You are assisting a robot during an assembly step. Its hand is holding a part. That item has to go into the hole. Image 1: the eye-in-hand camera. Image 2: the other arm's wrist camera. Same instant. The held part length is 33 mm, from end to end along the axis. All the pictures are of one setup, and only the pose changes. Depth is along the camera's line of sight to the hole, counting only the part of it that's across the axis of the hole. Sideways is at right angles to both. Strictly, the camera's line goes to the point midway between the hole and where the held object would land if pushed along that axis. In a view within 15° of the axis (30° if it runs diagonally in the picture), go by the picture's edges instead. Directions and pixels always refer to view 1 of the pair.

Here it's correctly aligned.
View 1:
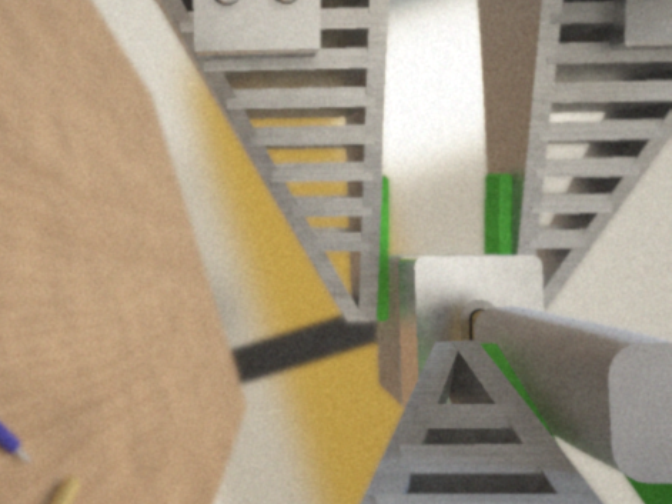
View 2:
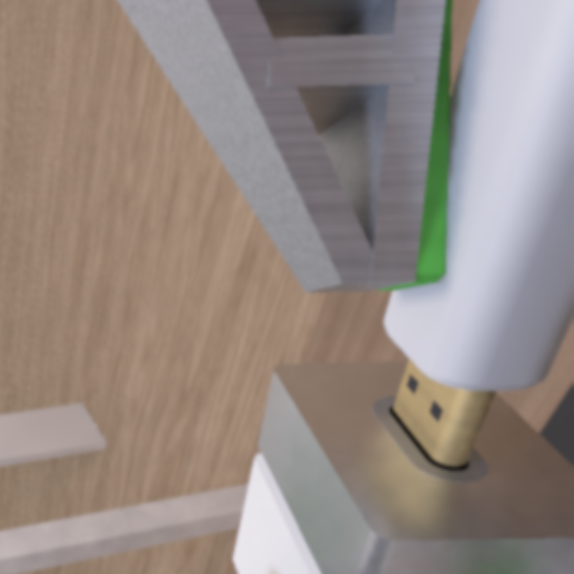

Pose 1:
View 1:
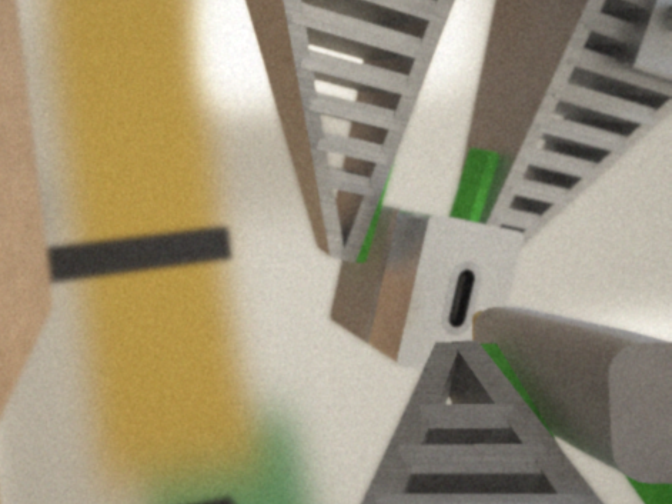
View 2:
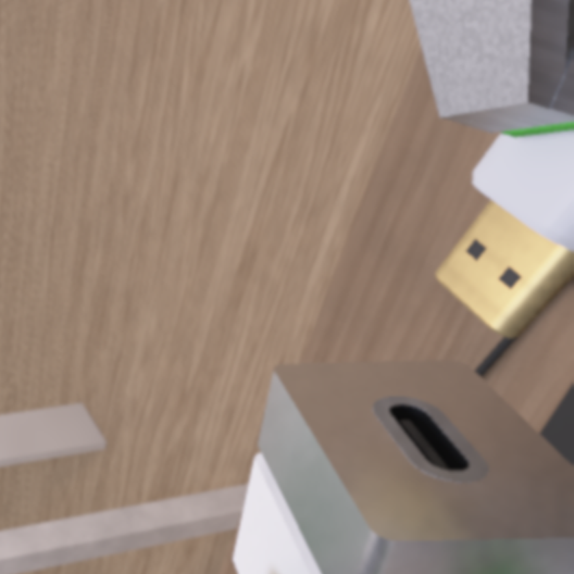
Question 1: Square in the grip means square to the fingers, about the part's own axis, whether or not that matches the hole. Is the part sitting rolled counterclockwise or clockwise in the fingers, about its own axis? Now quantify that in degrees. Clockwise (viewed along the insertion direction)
0.0°
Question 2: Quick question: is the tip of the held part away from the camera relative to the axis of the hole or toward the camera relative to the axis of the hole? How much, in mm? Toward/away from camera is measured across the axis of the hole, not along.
Toward, 1.7 mm
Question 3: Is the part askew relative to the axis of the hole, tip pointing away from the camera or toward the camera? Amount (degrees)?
Away, 19.0°
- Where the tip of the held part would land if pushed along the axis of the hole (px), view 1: (440, 323)
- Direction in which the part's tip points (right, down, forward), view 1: [0.03, 0.06, 1.00]

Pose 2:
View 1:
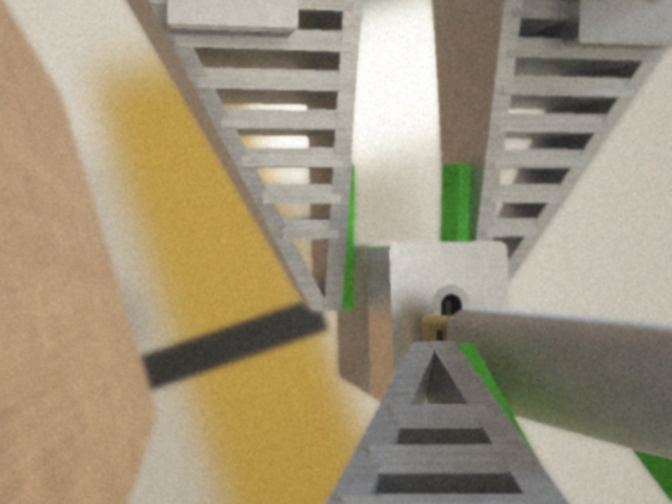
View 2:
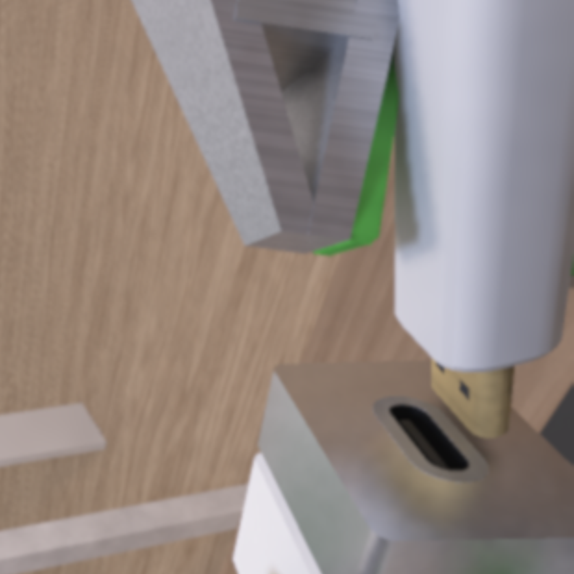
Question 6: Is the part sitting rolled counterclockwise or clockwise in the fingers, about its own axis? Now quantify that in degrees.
Counterclockwise, 0.3°
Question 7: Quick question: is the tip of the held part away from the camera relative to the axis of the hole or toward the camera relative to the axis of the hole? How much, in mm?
Toward, 3.0 mm
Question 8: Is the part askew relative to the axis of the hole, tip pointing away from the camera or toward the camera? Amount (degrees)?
Toward, 15.1°
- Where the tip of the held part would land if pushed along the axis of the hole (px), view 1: (425, 345)
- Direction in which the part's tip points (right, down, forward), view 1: [-0.39, 0.08, 0.92]
